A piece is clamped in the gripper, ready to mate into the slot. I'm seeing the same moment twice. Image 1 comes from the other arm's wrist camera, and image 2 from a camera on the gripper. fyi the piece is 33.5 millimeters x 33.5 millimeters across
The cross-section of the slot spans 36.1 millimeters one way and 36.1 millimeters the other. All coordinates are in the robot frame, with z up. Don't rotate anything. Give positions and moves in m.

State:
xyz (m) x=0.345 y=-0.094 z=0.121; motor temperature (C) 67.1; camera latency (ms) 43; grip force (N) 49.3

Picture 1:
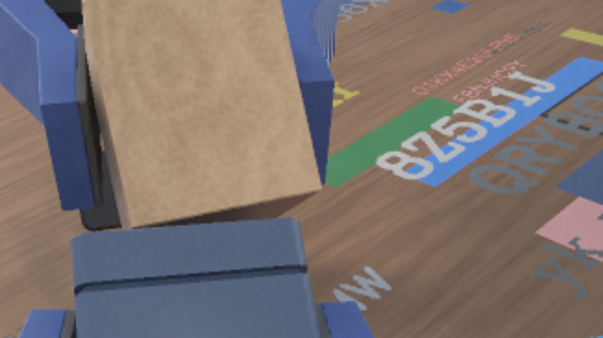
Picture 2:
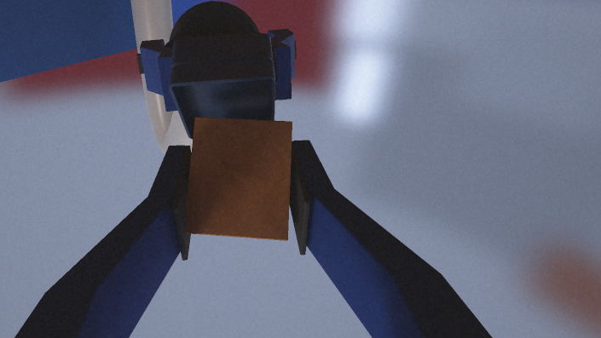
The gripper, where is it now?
x=0.345 y=-0.094 z=0.121
